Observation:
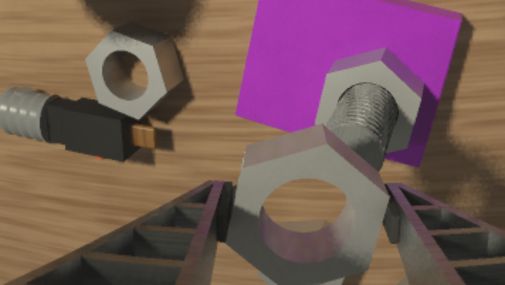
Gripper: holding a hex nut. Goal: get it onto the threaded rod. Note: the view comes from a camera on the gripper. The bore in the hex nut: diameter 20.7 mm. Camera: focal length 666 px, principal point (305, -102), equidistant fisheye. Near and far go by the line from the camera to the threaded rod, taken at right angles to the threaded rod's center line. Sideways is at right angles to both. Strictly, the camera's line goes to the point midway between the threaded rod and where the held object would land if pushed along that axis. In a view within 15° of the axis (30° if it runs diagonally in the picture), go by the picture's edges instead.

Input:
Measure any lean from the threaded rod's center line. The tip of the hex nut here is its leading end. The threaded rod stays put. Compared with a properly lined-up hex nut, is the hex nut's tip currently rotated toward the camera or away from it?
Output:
The tip is rotated 12° away from the camera.
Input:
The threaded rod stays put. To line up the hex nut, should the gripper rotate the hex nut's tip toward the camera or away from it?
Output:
Rotate the tip 12° toward the camera.
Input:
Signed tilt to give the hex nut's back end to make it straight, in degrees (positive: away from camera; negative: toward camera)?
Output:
+12°
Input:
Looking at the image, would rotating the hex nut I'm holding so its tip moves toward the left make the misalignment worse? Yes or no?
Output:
Yes
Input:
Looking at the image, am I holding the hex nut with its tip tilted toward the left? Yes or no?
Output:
Yes
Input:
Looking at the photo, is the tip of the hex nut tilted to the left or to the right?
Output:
To the left.
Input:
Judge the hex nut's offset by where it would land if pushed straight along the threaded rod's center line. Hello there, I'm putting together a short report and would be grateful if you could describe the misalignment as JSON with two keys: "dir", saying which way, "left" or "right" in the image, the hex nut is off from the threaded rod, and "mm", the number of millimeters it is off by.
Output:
{"dir": "left", "mm": 6.4}
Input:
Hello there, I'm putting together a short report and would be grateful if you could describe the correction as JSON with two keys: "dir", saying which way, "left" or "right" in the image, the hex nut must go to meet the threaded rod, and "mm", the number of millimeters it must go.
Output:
{"dir": "right", "mm": 6.4}
